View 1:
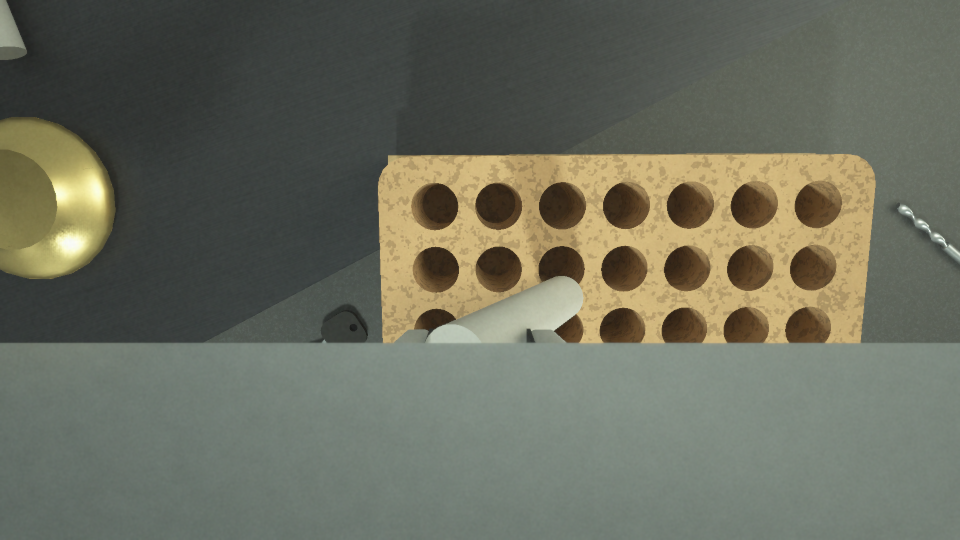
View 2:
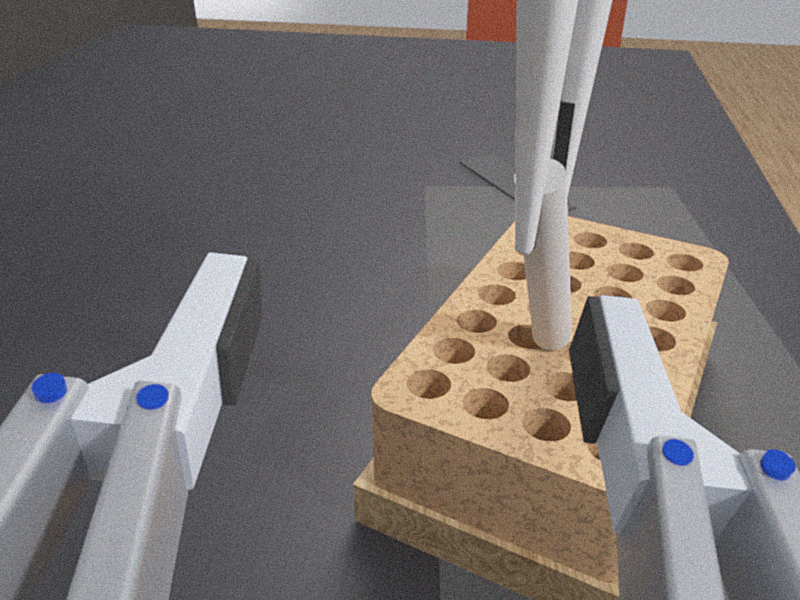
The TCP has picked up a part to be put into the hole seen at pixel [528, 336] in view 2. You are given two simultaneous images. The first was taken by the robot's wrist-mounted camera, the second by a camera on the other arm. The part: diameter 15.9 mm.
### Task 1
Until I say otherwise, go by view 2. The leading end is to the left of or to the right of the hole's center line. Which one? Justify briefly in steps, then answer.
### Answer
Leading end at (552, 334), hole at (528, 336)
Gap along the axis ≈ 4.3 mm
Pushed straight in, it lands at (550, 343)
Its miss has a component of 23.0 px right
Scale that way ≈ 2.42 px/mm
Offset = 23.0 / 2.42 = 9.5 mm
Answer: right
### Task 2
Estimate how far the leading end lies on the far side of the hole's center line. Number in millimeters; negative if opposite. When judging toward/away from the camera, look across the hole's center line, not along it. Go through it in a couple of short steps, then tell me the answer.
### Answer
Leading end at (552, 334), hole at (528, 336)
Gap along the axis ≈ 4.3 mm
Pushed straight in, it lands at (550, 343)
Its miss has a component of 3.4 px to the near side
Scale that way ≈ 1.4 px/mm
Offset = 3.4 / 1.4 = 2.4 mm
Answer: -2.4
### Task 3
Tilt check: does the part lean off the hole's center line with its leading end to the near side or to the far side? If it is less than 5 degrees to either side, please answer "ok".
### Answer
far side
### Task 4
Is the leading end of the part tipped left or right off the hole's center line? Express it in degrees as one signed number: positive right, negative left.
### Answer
7
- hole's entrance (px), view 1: (561, 269)
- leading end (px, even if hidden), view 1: (562, 296)
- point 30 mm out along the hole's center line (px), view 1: (574, 282)
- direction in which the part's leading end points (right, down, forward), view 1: [0.40, -0.11, 0.91]
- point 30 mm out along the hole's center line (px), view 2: (536, 276)
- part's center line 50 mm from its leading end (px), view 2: (546, 260)
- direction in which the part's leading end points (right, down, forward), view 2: [0.21, 0.58, 0.79]
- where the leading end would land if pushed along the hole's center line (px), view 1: (561, 294)
